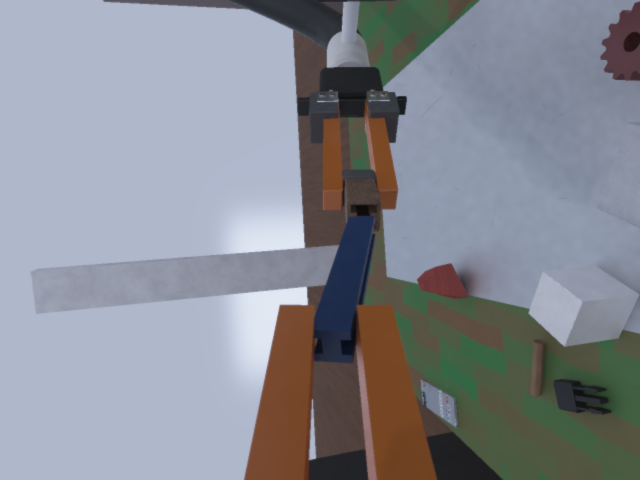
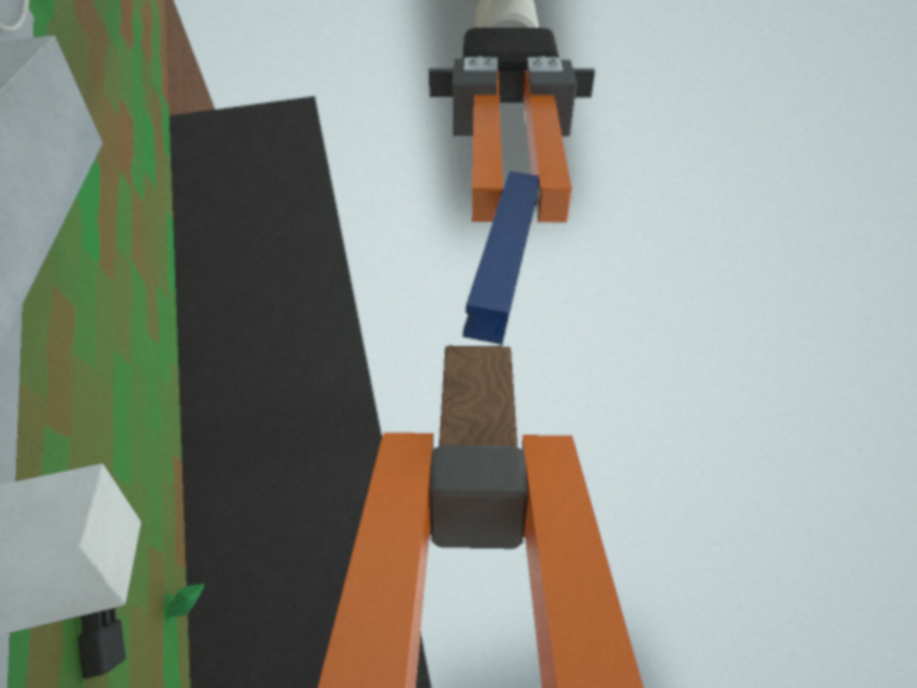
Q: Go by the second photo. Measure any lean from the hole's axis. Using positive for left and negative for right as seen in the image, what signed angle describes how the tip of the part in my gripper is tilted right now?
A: 10°

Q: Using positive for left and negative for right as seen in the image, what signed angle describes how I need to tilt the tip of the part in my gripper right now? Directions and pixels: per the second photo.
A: -10°

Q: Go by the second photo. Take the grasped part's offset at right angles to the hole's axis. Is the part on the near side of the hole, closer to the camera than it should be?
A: Yes

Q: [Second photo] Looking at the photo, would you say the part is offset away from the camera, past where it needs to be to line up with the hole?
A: No

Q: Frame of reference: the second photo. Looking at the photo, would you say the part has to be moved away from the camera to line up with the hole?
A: Yes

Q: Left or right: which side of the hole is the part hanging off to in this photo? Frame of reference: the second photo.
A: right

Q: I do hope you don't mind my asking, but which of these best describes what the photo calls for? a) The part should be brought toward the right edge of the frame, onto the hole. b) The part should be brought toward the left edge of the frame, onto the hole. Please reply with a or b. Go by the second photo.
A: b

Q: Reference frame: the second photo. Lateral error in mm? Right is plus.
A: 2.2 mm
